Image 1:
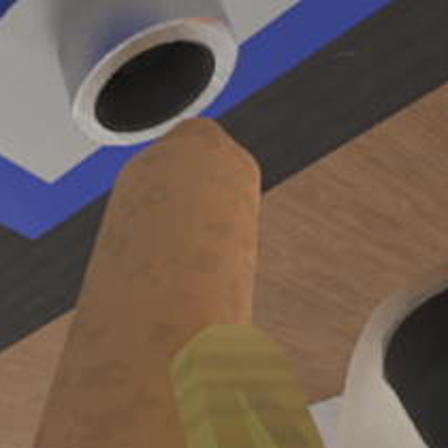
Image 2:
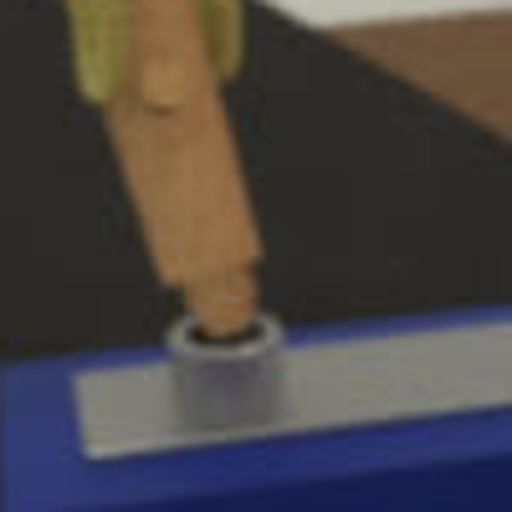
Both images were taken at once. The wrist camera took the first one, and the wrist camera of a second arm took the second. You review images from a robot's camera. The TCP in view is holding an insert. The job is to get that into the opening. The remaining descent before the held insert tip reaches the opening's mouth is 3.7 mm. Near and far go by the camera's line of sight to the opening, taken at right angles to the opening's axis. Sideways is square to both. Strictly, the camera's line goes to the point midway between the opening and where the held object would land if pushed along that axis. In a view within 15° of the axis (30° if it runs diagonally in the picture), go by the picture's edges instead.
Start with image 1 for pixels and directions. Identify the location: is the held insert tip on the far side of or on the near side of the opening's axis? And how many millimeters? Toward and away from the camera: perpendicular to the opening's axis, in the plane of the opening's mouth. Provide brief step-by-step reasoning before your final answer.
Image 1: leading end at [193, 136], opening at [152, 90]
Image 2: leading end at [232, 332], opening at [225, 332]
Let g be the gap along the axis, d the offset away from image 1's camera, and s the offset to the right in image 1
s ≈ 2.9 mm
In image 1 it looks 8.8 mm out along the axis: 0.75 g + 0.66 d - 0.01 s = 8.8
In image 2 it looks -0.2 mm out along the axis: 0.93 g - 0.37 d - 0.06 s = -0.2
Solving: g = 3.6 mm, d = 9.2 mm
Final answer: 9.2 mm to the far side

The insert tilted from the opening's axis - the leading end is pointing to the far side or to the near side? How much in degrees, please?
18° to the far side

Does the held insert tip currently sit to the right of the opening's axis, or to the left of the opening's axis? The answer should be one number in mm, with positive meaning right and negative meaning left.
2.9

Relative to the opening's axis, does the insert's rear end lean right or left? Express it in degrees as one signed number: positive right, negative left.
-17
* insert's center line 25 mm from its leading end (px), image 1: [168, 260]
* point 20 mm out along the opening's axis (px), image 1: [188, 200]
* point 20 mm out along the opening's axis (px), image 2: [218, 231]
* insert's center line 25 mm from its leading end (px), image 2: [191, 201]
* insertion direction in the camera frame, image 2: [0.04, 0.94, 0.33]
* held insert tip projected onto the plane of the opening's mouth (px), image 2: [233, 351]
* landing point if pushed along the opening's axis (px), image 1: [187, 117]

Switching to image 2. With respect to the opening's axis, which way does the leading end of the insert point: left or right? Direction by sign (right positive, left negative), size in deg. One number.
14

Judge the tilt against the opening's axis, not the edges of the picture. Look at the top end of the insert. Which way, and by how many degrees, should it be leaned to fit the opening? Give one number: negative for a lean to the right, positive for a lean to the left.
-14°
